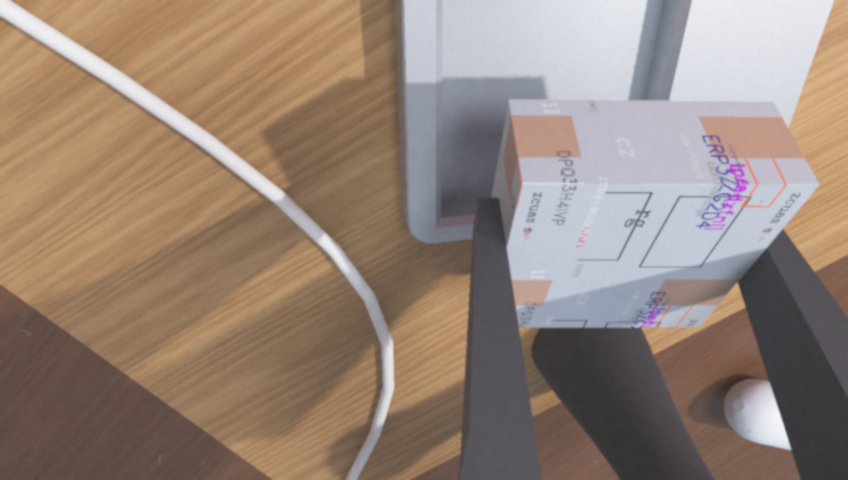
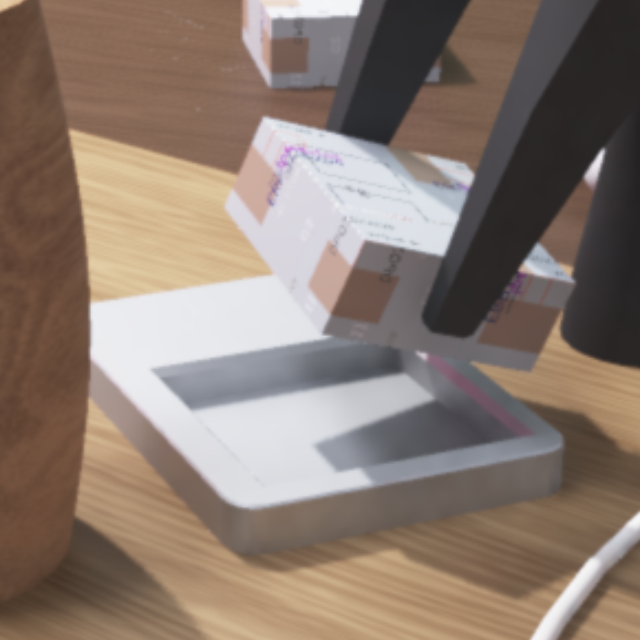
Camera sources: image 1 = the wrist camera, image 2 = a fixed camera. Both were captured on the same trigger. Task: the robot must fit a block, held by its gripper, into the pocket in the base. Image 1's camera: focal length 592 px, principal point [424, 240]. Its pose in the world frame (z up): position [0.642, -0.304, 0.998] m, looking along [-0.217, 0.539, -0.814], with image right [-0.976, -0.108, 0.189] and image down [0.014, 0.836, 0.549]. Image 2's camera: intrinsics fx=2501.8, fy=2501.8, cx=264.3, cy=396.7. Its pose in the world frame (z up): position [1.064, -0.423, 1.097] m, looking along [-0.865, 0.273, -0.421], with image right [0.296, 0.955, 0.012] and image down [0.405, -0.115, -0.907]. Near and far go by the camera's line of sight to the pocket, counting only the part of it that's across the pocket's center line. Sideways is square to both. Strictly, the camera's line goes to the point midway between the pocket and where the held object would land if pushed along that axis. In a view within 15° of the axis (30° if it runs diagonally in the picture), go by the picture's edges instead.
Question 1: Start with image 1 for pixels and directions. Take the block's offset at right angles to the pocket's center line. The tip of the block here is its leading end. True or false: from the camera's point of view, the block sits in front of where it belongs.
False
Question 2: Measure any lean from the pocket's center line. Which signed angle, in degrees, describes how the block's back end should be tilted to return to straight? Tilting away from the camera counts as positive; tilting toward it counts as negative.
-8°
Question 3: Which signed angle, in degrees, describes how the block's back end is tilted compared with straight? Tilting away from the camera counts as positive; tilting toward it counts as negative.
+8°
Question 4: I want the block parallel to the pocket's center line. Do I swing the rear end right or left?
right
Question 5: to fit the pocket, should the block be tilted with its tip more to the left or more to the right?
left
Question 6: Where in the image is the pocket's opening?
[556, 111]
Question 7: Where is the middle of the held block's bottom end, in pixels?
[605, 189]
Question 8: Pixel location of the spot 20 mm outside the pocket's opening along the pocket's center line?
[586, 141]
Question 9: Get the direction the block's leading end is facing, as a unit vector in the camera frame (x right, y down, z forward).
[-0.02, -0.80, 0.59]
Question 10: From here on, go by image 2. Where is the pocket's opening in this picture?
[337, 400]
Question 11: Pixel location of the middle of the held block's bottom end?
[375, 289]
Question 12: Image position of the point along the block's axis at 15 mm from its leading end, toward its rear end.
[402, 233]
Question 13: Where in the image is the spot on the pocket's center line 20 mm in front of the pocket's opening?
[339, 320]
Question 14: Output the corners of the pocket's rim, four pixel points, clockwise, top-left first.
[159, 370], [397, 329], [524, 432], [268, 481]
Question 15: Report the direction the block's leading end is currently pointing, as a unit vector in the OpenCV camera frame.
[-0.38, 0.83, 0.40]
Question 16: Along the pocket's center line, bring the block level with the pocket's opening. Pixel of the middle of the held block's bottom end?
[372, 383]
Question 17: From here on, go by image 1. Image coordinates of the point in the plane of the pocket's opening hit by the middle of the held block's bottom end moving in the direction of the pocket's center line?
[568, 149]
